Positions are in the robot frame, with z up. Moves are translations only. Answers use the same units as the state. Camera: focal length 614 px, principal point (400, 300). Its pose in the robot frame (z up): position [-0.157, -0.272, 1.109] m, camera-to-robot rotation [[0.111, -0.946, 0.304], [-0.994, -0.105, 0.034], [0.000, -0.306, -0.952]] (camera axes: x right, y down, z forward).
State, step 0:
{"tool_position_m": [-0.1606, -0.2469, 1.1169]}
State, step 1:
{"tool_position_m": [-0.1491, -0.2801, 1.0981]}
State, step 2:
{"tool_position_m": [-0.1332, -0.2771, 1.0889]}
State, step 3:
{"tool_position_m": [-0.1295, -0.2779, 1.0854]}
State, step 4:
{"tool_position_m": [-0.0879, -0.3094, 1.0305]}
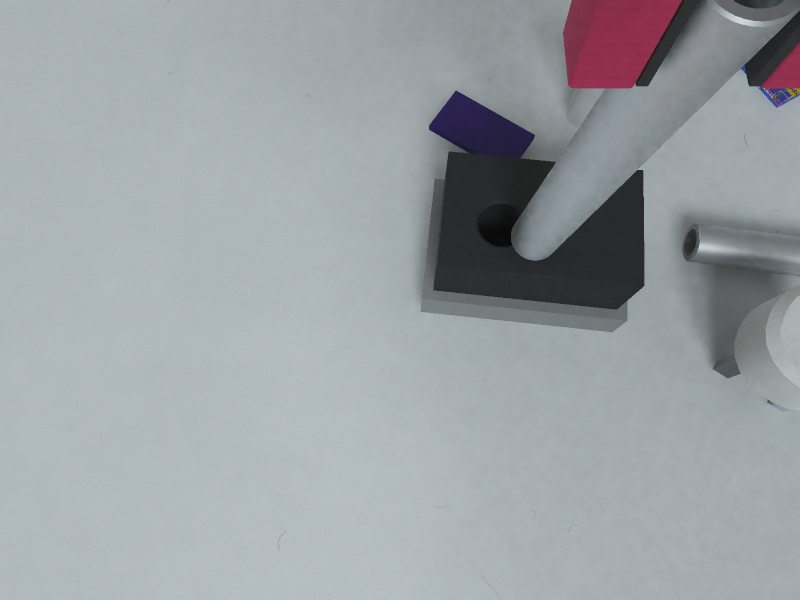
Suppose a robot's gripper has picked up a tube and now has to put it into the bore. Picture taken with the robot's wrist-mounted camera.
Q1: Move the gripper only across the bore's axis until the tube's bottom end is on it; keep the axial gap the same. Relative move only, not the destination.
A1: [0.0066, 0.0097, 0.0000]
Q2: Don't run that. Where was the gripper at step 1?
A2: [-0.1491, -0.2801, 1.0981]
